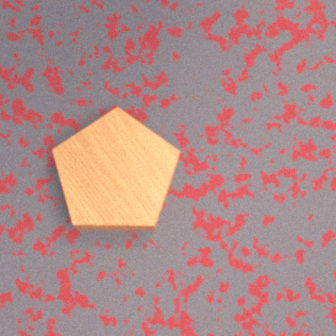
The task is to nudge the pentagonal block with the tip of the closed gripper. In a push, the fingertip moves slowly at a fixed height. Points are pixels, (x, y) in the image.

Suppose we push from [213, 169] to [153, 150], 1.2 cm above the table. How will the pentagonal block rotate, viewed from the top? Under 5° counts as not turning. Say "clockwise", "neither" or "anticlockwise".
anticlockwise
